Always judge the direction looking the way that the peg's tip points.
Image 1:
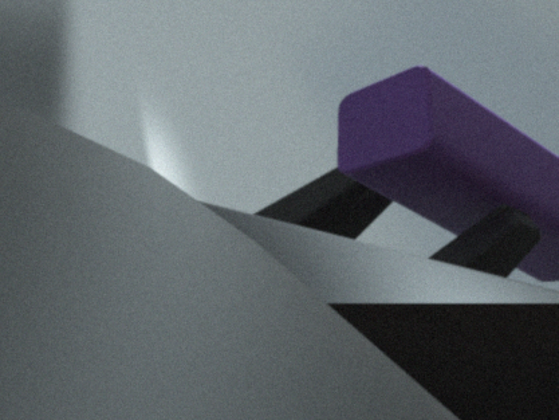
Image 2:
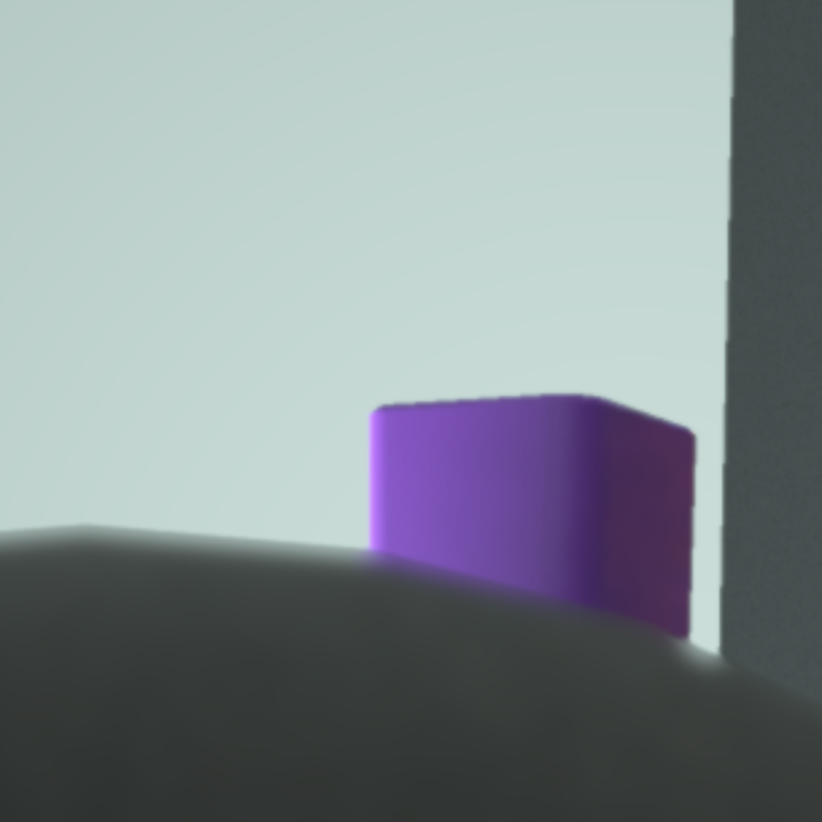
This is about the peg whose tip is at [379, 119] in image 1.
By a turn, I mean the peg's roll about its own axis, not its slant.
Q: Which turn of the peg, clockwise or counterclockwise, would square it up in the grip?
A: Clockwise
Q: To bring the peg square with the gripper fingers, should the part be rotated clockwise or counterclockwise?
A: Clockwise
